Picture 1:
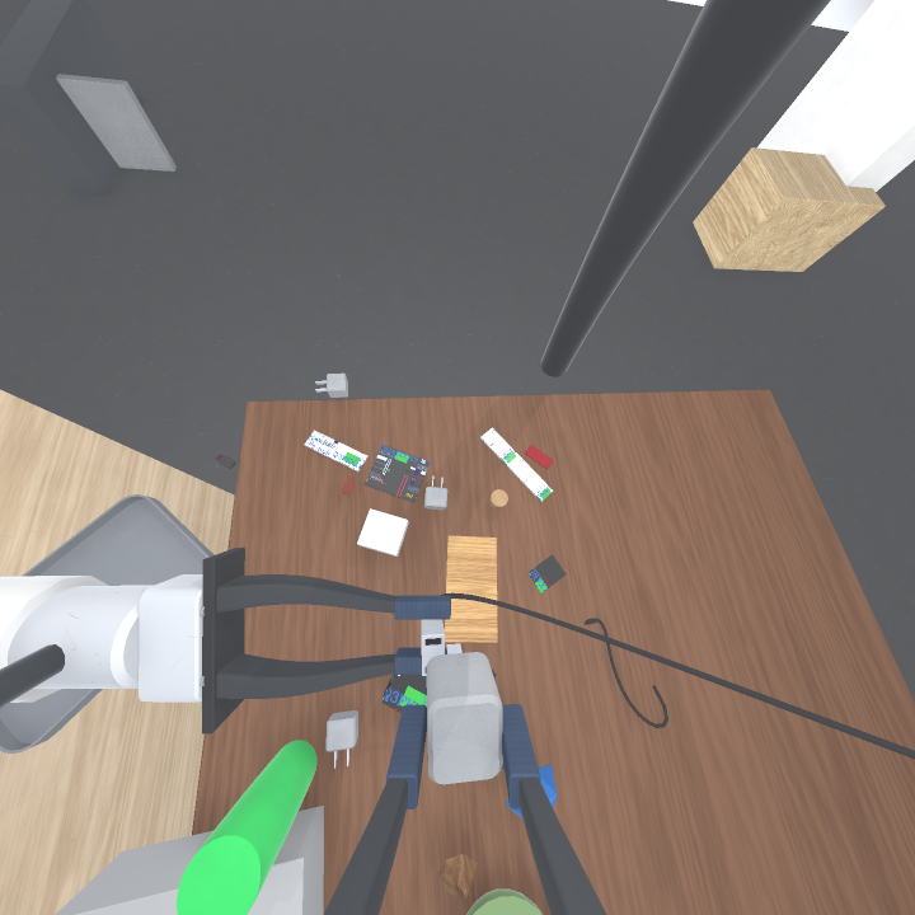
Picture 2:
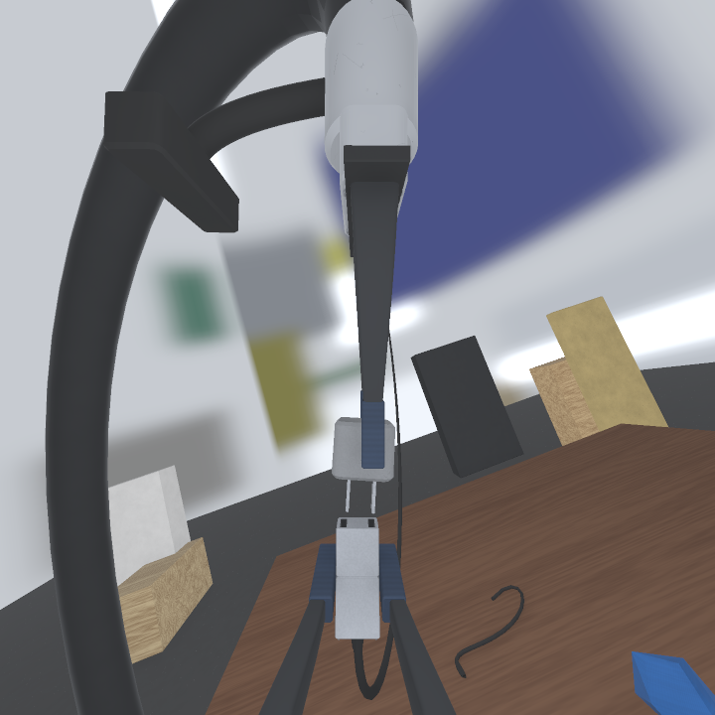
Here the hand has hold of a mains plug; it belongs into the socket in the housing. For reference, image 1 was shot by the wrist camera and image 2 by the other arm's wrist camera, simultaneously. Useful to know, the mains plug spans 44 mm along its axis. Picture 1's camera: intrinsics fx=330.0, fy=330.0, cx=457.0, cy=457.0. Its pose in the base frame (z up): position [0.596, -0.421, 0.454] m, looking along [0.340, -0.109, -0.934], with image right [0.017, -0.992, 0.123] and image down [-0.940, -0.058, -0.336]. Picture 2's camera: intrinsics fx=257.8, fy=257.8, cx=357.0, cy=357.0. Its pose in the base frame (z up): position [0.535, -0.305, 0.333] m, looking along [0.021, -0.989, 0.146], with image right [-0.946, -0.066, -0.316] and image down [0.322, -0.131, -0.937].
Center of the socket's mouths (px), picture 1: [433, 655]
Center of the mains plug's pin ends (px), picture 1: [453, 658]
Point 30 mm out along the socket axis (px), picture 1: [436, 701]
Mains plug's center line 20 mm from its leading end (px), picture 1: [458, 690]
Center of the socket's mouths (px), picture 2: [357, 522]
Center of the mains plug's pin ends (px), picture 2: [360, 510]
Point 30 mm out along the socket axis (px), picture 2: [357, 454]
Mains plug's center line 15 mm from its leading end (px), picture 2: [361, 478]
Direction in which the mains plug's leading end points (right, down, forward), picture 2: [-0.06, 0.99, -0.13]
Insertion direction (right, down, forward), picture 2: [0.00, 0.99, -0.13]
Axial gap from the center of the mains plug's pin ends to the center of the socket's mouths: 0.001 m
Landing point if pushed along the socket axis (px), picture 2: [360, 513]
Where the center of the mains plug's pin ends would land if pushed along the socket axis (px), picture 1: [453, 656]
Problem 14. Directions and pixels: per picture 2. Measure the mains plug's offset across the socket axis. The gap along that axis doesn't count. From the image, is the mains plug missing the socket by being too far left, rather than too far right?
No
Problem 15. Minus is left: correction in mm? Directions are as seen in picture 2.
-1 mm
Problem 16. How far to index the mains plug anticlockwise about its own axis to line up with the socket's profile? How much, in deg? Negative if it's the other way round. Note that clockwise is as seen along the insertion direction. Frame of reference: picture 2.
0
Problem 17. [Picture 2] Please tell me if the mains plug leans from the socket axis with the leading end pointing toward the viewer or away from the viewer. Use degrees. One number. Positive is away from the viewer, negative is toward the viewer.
0
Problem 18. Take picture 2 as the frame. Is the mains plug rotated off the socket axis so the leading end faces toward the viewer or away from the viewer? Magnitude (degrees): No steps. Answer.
0°
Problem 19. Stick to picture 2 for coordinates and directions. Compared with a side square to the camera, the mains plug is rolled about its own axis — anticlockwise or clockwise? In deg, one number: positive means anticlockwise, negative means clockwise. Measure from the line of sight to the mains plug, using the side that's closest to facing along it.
2
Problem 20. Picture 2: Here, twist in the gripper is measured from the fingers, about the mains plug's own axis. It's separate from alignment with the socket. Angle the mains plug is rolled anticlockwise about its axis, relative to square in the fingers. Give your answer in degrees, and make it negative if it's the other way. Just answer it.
0
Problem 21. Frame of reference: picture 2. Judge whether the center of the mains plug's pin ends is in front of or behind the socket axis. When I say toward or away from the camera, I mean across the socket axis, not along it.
Behind
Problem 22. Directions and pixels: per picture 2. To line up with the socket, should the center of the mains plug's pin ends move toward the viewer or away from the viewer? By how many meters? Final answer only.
0.009 m toward
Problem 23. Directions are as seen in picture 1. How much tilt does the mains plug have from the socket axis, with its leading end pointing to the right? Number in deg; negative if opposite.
1
